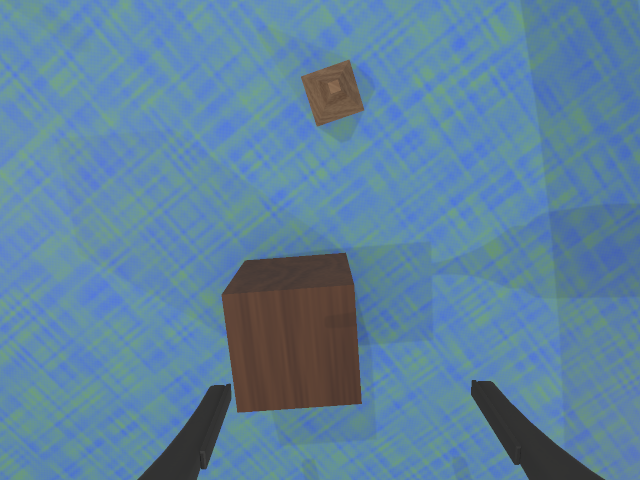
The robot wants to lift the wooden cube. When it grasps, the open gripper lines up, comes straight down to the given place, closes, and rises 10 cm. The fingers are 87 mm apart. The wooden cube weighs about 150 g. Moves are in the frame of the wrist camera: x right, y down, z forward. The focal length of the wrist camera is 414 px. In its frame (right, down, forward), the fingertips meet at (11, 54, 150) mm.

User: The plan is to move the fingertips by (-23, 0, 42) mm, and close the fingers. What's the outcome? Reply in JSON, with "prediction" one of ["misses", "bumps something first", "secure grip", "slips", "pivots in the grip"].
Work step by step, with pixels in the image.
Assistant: Open fingertips: (201, 358) and (388, 355)
Their height above the table: 72 mm
Way in: clear.
Between the pads: nothing. They close 9 mm short of it.
Answer: {"prediction": "misses"}

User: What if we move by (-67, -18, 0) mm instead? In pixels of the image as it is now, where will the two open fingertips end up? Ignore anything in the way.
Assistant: (46, 341) and (285, 337)

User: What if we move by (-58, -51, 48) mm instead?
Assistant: (131, 248) and (313, 245)

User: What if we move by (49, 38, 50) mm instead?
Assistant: (354, 430) and (533, 427)

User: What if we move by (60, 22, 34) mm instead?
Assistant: (381, 413) and (577, 410)

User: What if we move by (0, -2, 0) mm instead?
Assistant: (231, 386) and (470, 382)

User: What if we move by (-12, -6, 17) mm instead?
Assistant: (211, 359) and (427, 356)

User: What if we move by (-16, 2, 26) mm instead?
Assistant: (206, 372) and (410, 369)
